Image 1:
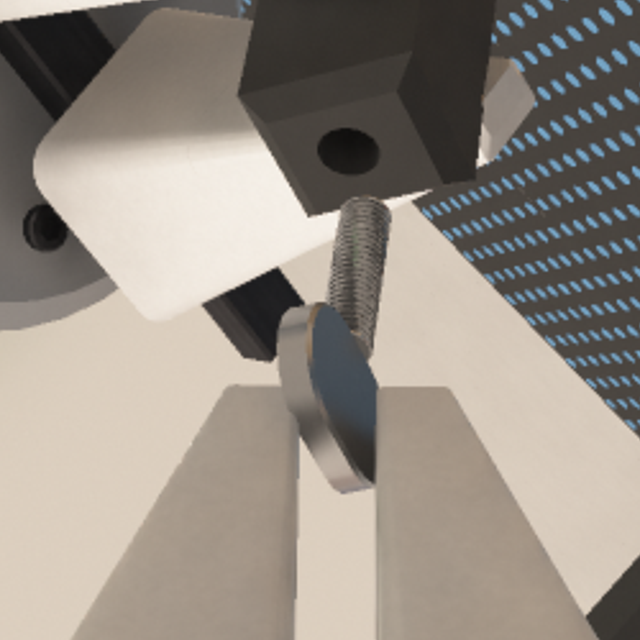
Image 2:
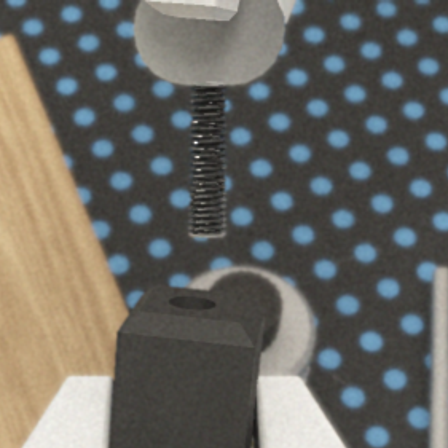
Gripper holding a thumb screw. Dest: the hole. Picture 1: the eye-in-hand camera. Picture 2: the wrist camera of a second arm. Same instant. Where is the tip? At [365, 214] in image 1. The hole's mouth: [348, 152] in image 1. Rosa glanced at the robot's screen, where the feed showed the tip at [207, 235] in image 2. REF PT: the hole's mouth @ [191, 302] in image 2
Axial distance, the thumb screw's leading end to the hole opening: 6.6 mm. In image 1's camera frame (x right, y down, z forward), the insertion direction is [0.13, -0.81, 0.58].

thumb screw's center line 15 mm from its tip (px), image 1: [343, 354]
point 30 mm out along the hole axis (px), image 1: [297, 458]
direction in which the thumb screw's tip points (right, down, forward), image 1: [0.12, -0.75, 0.65]
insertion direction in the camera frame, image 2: [-0.08, 0.92, 0.39]
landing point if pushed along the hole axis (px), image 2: [201, 299]
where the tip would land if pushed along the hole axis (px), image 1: [375, 153]
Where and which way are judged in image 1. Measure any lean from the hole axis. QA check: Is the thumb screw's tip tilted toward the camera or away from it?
The tip is tilted 5° away from the camera.
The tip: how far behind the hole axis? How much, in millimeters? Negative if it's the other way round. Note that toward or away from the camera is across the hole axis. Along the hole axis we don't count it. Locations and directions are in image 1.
-0.3
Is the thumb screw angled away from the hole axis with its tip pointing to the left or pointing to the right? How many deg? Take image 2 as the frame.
right, 4°
